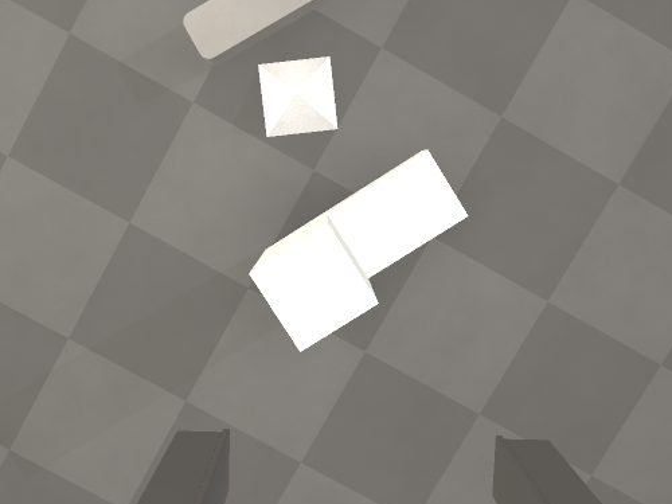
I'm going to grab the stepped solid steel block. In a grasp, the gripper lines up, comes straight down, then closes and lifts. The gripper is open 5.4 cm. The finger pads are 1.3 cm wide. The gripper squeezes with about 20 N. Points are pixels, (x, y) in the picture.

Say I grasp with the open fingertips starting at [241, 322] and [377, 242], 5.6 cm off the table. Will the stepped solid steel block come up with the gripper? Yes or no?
Yes
